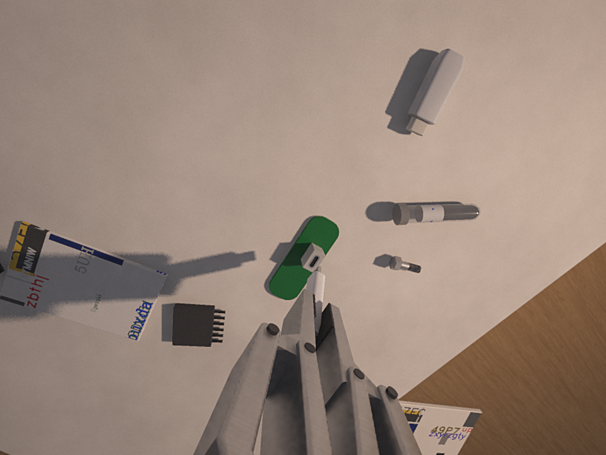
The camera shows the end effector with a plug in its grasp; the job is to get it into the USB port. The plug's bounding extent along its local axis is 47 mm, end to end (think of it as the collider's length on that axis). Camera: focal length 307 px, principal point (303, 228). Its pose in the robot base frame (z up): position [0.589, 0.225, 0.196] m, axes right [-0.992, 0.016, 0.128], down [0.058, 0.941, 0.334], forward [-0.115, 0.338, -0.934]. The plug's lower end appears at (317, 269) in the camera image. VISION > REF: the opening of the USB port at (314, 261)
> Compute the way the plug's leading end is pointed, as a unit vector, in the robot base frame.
[-0.25, -0.26, -0.93]
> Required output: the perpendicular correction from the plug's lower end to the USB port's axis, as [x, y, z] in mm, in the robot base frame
[0.0, -0.1, 0.0]
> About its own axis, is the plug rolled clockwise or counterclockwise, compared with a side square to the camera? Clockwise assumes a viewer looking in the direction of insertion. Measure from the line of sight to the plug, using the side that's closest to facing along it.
clockwise
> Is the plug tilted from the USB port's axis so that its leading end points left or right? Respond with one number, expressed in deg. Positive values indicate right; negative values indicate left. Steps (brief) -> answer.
Leading end at (317, 269)
10 mm back along its center line: (315, 281)
If it were straight, that would be at (320, 277)
The difference has a component of 5.3 px left
At about 1.68 px/mm, that's 5.3 / 1.68 = 3.2 mm
Its rear end leans asin(3.2 / 10) = 19° that way, so its leading end points right
Answer: +19
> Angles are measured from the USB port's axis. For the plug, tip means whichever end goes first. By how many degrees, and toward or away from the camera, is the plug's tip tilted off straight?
11 degrees, toward the camera.
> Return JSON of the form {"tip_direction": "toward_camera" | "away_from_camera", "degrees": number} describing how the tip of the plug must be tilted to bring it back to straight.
{"tip_direction": "away_from_camera", "degrees": 11}
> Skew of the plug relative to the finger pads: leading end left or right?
left
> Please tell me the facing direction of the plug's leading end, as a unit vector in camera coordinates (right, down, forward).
[0.12, -0.57, 0.81]
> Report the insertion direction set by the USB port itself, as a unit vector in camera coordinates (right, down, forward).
[-0.13, -0.33, 0.93]
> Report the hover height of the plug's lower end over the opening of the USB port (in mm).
11.7 mm
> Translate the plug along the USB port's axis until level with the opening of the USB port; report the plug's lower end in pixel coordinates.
(314, 261)
